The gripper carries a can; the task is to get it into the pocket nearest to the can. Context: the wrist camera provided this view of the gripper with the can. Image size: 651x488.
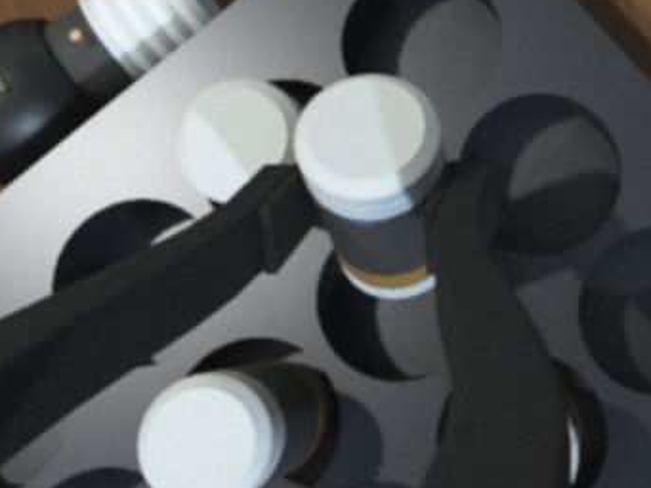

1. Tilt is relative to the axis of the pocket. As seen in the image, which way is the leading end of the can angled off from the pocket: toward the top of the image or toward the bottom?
bottom

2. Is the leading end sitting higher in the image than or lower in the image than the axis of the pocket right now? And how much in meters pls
0.008 m higher

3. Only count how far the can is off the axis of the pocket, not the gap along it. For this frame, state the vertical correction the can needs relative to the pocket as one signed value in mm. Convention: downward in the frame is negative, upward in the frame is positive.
-8 mm

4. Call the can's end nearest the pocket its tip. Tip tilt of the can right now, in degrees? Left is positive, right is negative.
+2°

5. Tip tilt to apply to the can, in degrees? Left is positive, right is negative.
-2°
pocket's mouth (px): x=400, y=296
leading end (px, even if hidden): x=400, y=246
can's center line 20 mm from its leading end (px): x=385, y=195

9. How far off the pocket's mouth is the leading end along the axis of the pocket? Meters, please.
Hard to tell from nearly end-on: probably 0.000 to 0.019 m. A look from the side would settle it.
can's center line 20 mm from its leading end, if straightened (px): x=376, y=240
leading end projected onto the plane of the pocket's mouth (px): x=408, y=248
